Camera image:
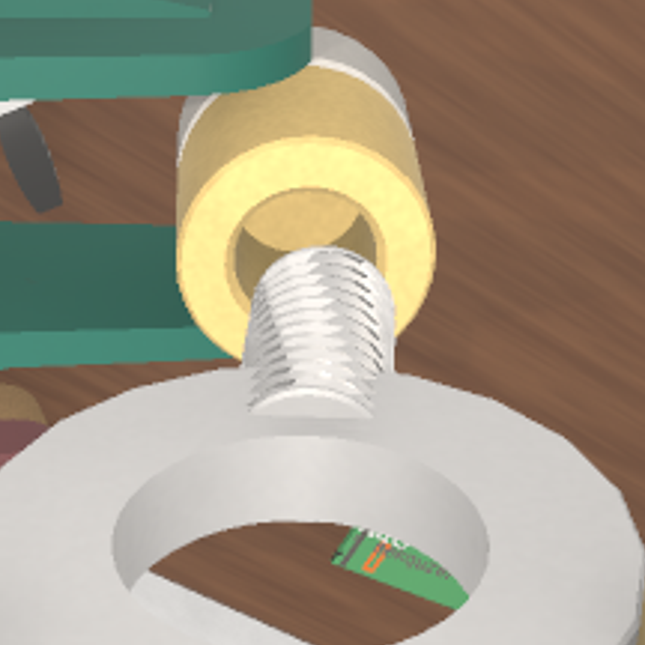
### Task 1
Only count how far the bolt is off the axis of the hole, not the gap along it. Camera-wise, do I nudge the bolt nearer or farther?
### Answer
farther
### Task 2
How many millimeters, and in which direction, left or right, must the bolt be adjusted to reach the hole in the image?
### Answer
1 mm, left
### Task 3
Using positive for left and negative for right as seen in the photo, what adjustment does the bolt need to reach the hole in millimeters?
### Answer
+1 mm
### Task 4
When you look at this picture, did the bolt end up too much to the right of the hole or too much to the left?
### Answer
right
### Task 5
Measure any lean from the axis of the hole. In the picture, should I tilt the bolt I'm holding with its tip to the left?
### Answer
Yes
